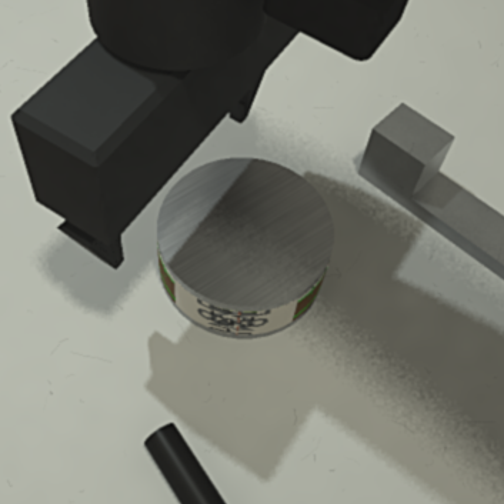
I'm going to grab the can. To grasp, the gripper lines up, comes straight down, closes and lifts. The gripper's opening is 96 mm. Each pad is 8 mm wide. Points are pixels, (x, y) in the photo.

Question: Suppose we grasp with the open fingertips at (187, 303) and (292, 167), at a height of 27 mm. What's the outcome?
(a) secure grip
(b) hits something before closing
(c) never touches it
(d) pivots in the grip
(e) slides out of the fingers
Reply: a
